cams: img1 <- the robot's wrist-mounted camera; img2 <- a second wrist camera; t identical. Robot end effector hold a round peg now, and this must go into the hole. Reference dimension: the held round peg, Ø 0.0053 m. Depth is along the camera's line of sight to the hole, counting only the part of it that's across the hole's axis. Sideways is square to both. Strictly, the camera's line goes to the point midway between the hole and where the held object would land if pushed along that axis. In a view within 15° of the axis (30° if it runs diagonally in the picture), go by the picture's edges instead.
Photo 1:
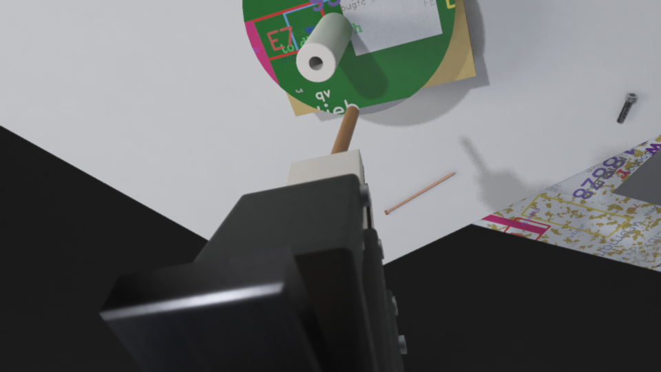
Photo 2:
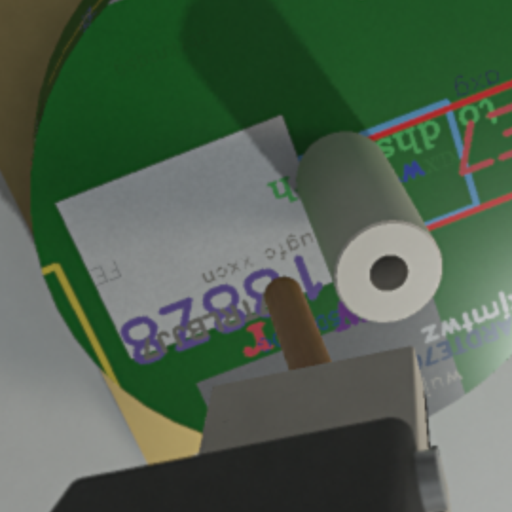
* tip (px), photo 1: (352,112)
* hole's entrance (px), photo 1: (315,63)
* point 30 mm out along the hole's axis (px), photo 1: (298,93)
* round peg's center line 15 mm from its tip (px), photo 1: (345,132)
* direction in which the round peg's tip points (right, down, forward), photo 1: [0.21, -0.62, 0.76]
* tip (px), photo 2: (283,294)
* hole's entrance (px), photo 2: (388,273)
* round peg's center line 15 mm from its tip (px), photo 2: (299,338)
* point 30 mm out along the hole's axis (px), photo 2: (431,361)
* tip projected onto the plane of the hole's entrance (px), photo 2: (262,228)
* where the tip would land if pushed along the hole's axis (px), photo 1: (361,86)

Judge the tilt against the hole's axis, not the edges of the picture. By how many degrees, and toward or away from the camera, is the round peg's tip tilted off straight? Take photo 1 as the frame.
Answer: 3 degrees, toward the camera.

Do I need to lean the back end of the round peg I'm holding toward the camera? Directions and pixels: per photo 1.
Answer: Yes.

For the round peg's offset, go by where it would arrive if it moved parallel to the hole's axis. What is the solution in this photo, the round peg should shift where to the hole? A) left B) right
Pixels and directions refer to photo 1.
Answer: A

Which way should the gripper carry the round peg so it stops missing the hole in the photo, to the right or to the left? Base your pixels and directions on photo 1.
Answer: It should carry it to the left.

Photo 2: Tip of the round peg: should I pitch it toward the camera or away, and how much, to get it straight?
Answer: Toward, 2°

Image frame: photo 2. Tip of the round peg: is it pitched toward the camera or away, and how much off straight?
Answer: Away, 2°
